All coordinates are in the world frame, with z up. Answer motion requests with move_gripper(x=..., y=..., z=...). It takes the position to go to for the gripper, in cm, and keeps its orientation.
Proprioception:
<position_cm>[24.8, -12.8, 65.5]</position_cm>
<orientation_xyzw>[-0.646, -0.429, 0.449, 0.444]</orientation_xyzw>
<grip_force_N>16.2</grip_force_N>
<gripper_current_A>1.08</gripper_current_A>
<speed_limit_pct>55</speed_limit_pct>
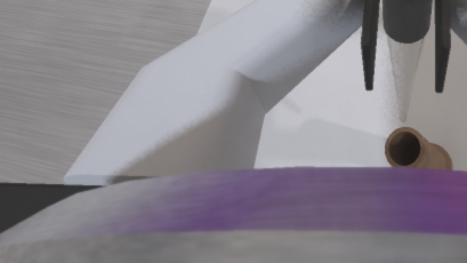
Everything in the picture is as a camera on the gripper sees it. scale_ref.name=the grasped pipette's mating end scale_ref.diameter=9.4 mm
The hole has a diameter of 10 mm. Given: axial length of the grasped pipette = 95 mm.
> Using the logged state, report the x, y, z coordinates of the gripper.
[24.8, -12.8, 65.5]

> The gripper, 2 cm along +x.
move_gripper(x=26.8, y=-12.8, z=65.5)
